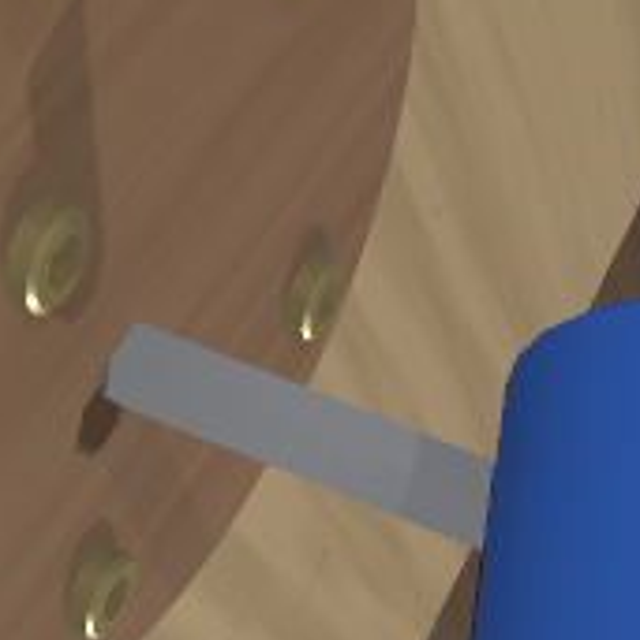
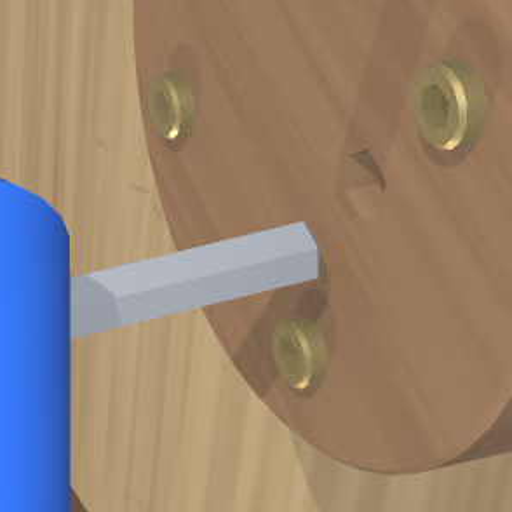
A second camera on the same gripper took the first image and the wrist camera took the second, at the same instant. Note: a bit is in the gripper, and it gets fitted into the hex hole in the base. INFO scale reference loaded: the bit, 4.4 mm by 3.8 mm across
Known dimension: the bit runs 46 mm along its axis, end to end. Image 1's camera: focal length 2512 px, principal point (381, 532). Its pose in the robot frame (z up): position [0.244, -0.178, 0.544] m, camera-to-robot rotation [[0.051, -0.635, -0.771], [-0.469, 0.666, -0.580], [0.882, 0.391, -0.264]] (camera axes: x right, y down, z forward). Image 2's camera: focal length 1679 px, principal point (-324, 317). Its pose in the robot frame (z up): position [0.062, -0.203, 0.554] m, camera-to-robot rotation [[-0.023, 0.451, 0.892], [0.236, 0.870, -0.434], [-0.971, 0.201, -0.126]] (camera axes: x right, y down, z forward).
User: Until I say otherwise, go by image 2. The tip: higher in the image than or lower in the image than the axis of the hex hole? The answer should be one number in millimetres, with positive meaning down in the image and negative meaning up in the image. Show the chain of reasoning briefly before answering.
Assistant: Tip at (306, 250), hex hole at (365, 185)
Gap along the axis ≈ 2.1 mm
Pushed straight in, it lands at (336, 243)
Its miss has a component of 51.3 px down in the image
Scale that way ≈ 15.48 px/mm
Offset = 51.3 / 15.48 = 3.3 mm
So: 3.3
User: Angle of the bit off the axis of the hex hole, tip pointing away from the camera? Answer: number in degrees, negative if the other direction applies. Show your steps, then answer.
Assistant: Tip at (306, 250)
10 mm back along its center line: (163, 285)
If it were straight, that would be at (164, 280)
The difference has a component of 3.0 px away from the camera
At about 6.32 px/mm, that's 3.0 / 6.32 = 0.5 mm
Its back end leans asin(0.5 / 10) = 3° that way, so its tip points toward the camera
So: -3
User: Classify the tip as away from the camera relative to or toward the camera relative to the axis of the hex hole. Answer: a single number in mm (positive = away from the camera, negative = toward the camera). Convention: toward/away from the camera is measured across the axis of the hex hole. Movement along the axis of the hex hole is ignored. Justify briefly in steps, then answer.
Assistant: Image 2: tip at (306, 250), hex hole at (365, 185)
Image 1: tip at (125, 361), hex hole at (101, 415)
Let g be the gap along the axis, d the offset away from image 2's camera, and s the offset downward in image 2
s ≈ 3.3 mm
In image 2 it looks 4.3 mm out along the axis: 0.87 g + 0.5 d - 0.01 s = 4.3
In image 1 it looks -2.8 mm across the axis (down is positive): -0.88 d + 0.48 s = -2.8
Solving: g = 2.1 mm, d = 5.0 mm
So: 5.0
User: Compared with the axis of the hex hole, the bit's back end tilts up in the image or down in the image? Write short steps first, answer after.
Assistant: Tip at (306, 250)
10 mm back along its center line: (163, 285)
If it were straight, that would be at (164, 280)
The difference has a component of 4.8 px down in the image
At about 15.32 px/mm, that's 4.8 / 15.32 = 0.3 mm
Its back end leans asin(0.3 / 10) = 2° that way, so its tip points up in the image
So: down
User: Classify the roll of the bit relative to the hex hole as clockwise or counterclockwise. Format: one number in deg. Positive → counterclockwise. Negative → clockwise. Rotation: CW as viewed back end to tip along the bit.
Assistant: 0
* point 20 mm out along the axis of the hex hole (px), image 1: (464, 576)
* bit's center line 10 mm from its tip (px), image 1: (311, 435)
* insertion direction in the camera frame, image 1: [-0.88, -0.39, 0.26]
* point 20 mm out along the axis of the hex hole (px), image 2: (67, 247)
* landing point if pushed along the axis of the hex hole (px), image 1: (86, 345)
